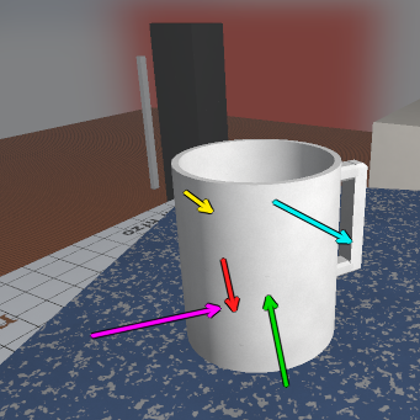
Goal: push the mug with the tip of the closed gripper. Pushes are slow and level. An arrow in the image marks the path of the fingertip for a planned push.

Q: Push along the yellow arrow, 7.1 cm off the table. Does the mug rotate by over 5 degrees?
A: Yes.
